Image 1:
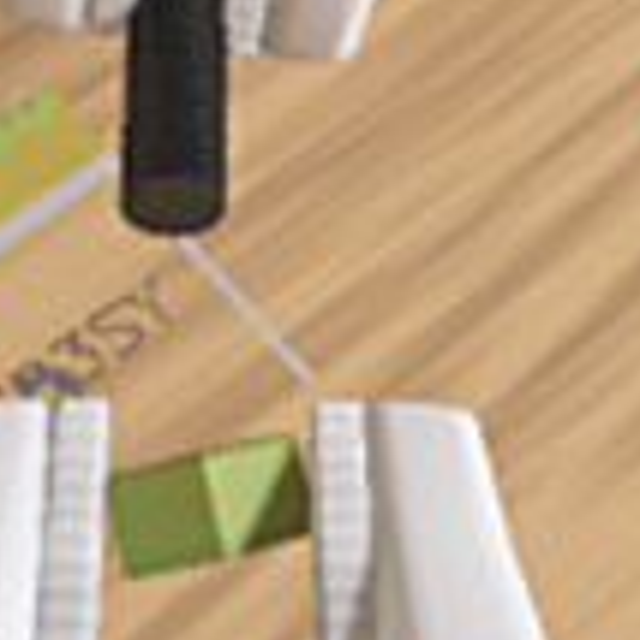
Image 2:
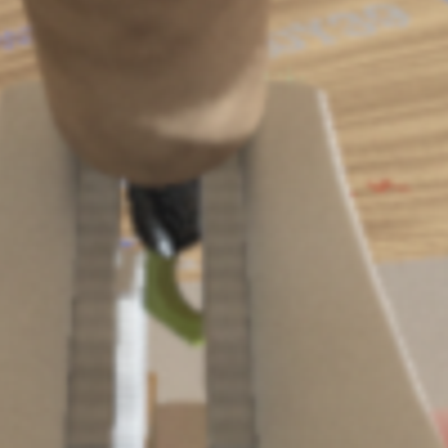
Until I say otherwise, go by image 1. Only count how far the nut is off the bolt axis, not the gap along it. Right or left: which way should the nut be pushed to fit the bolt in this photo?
It should be pushed to the left.
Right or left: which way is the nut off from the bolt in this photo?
It's off to the right.
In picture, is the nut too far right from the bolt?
Yes
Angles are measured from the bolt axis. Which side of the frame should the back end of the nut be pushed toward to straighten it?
Left
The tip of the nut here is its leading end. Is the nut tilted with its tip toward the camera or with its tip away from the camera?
It's tilted 25° with its tip toward the camera.
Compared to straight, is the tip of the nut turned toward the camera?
Yes
